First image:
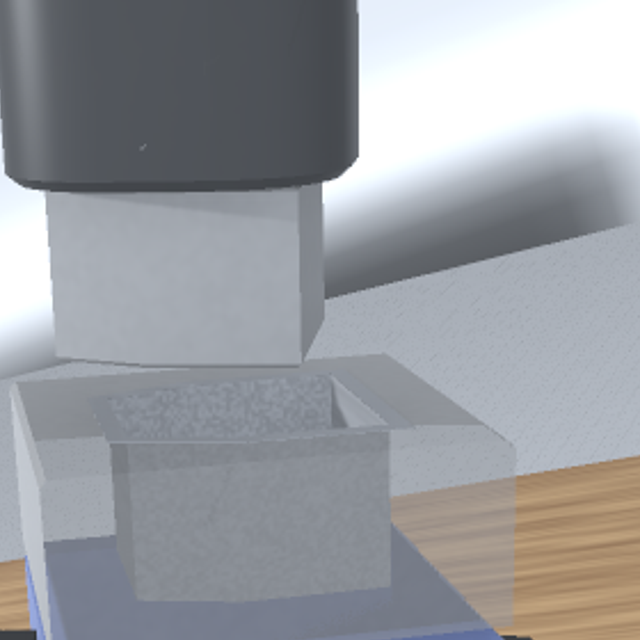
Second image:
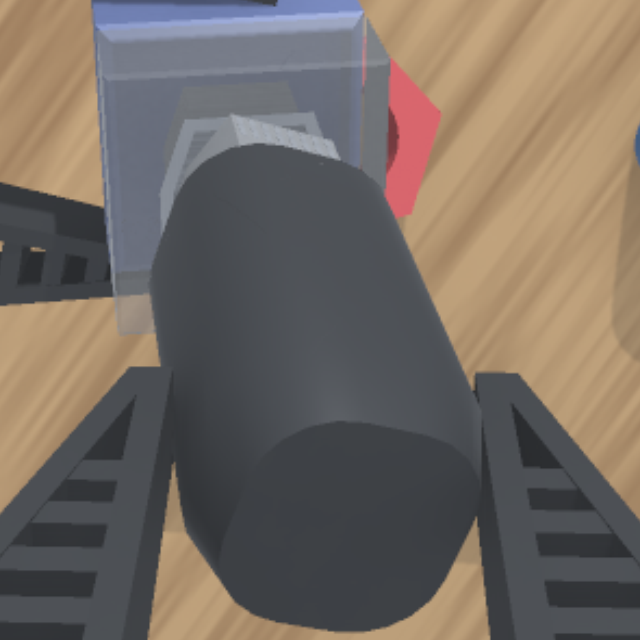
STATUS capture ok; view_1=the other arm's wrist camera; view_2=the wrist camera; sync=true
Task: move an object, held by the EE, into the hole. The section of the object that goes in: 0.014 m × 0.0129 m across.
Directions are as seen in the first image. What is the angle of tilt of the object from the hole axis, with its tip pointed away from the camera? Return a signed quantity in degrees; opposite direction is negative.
0

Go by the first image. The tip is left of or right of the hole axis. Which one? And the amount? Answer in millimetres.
2.5 mm left

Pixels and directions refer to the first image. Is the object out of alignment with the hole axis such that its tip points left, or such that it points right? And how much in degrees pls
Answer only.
0°

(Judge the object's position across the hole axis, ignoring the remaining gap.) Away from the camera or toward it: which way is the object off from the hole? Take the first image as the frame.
toward

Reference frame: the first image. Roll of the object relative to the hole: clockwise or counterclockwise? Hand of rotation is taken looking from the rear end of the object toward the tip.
Clockwise
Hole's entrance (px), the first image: (239, 408)
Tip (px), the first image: (193, 344)
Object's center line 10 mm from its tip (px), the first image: (186, 167)
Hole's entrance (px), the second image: (250, 203)
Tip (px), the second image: (254, 198)
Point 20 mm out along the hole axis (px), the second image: (285, 322)
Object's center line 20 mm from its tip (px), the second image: (290, 322)
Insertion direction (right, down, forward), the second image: [-0.16, -0.49, 0.85]
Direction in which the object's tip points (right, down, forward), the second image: [-0.16, -0.50, 0.85]
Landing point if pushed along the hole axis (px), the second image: (248, 177)
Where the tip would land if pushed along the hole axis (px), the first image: (196, 412)

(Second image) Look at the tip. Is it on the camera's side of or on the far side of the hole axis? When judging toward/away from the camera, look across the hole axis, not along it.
Camera's side

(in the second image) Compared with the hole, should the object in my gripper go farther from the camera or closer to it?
It should go farther from the camera.

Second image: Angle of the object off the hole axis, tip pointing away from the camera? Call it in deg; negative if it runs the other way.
0
